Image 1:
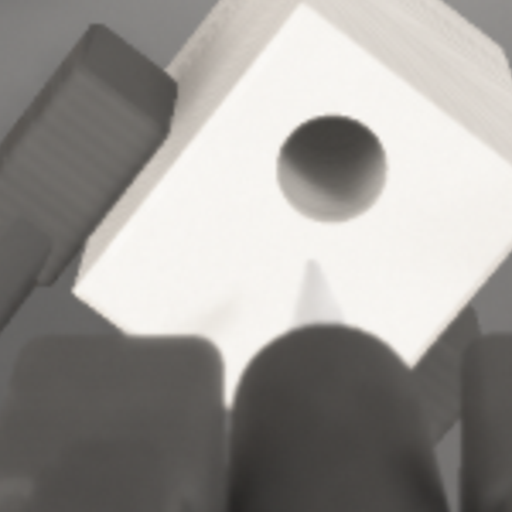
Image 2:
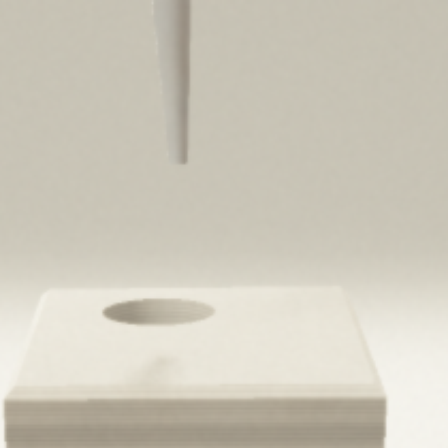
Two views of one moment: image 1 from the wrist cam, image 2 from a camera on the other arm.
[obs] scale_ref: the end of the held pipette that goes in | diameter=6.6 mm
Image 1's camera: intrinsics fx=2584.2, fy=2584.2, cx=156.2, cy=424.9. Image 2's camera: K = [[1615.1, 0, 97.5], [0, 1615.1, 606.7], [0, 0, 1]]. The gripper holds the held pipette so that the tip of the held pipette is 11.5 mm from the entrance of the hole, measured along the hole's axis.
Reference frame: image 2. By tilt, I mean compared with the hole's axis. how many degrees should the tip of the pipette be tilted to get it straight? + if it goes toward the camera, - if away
-5°

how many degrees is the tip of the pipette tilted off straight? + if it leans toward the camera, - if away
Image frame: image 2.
+5°
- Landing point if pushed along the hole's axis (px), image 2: [179, 325]
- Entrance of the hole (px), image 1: [332, 169]
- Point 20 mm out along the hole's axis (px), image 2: [156, 29]
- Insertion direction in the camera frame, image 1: [0.06, -0.34, 0.94]

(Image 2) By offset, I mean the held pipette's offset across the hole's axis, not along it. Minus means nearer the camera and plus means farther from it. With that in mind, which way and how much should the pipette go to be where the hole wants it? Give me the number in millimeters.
+4 mm

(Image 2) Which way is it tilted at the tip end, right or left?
right

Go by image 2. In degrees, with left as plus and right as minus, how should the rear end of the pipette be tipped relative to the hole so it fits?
-2°
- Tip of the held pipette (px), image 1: [312, 267]
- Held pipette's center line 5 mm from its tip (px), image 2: [175, 88]
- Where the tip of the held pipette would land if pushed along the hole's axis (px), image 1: [312, 225]
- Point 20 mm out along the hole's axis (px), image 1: [334, 240]
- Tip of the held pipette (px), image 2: [178, 163]
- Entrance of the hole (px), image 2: [158, 311]

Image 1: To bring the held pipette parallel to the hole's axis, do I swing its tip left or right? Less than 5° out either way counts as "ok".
ok
